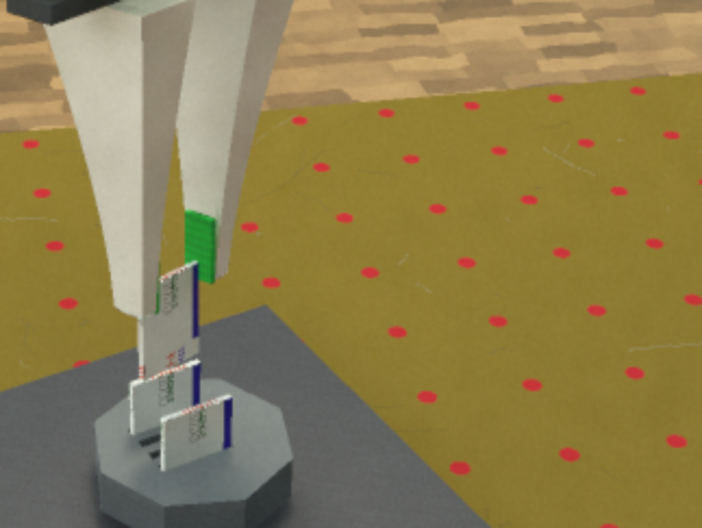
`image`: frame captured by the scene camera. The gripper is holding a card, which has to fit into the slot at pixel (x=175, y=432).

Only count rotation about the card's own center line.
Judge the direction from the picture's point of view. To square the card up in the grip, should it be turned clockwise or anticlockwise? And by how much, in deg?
5° anticlockwise

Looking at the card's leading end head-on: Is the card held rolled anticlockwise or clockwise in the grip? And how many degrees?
5° anticlockwise
